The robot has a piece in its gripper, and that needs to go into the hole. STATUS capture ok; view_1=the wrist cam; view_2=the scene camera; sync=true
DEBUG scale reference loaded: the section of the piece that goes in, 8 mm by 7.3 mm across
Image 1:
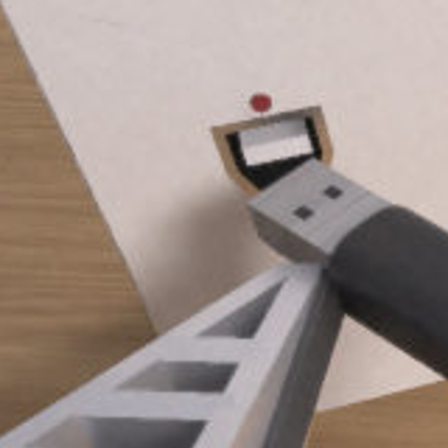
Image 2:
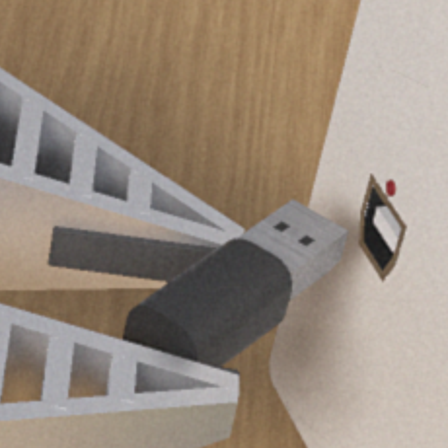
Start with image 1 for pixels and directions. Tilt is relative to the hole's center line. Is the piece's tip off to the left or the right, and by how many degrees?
The left, 33°
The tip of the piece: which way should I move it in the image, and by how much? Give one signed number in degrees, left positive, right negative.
-33°
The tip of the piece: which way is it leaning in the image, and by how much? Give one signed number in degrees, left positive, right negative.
33°
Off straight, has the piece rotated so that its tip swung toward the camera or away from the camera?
Away from the camera
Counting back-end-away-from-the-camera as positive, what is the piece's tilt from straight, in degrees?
-4 degrees
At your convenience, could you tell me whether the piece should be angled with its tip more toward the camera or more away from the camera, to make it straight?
Toward
